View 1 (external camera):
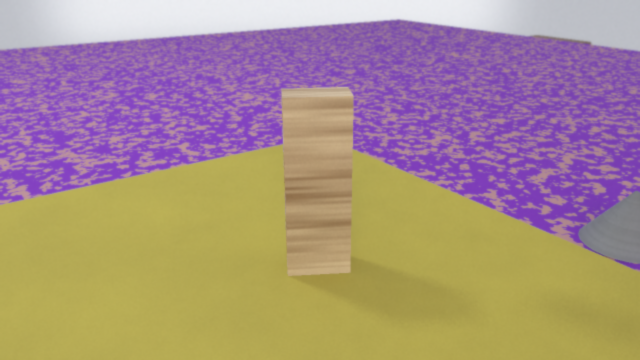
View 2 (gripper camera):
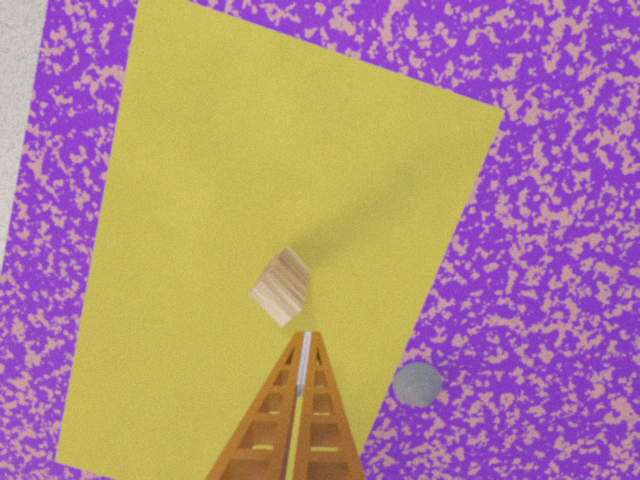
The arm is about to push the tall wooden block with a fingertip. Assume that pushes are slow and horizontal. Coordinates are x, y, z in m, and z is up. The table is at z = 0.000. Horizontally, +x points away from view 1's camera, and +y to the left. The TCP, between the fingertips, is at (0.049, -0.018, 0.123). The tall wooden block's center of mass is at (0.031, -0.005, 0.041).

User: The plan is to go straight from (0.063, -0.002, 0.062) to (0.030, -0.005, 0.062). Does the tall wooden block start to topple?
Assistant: Yes.
